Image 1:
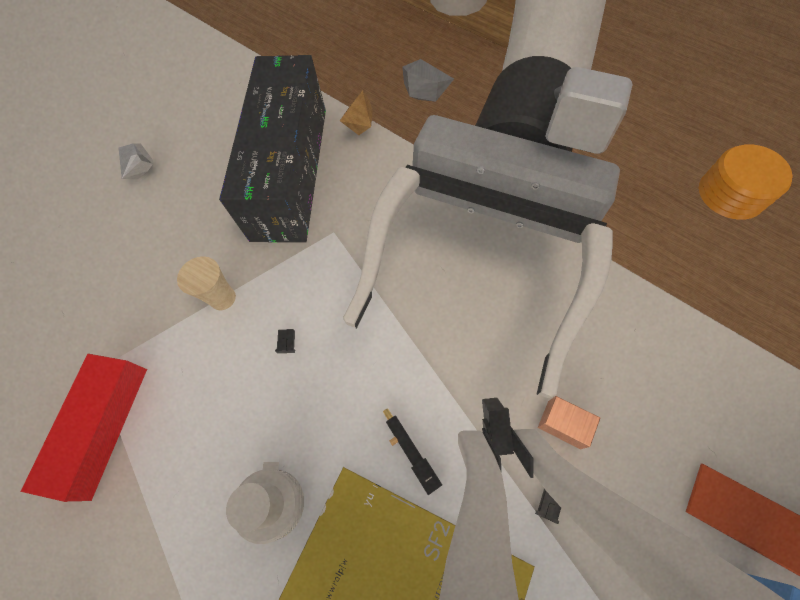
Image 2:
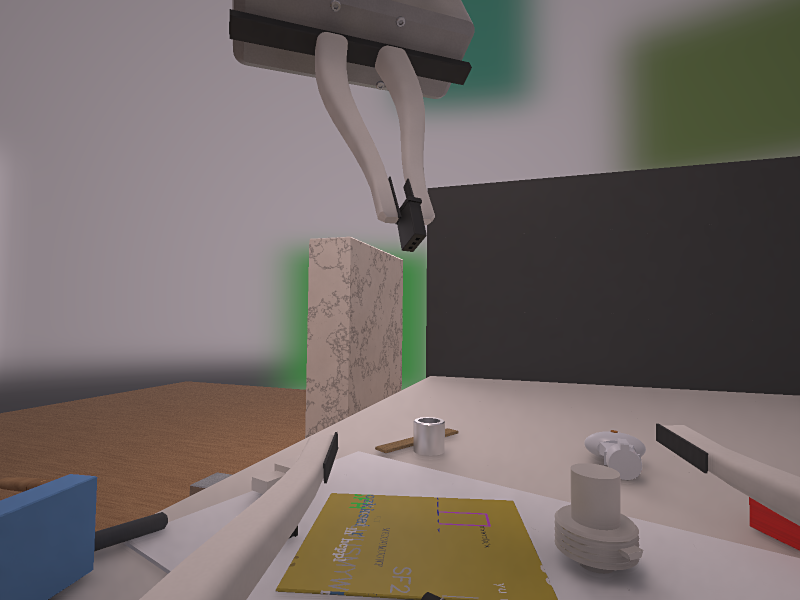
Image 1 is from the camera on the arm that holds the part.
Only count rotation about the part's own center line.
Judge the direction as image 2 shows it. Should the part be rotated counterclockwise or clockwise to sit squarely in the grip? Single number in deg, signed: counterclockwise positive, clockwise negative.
5
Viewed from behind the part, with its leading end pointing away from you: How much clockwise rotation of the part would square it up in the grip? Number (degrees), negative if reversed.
5
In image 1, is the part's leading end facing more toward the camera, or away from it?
Away
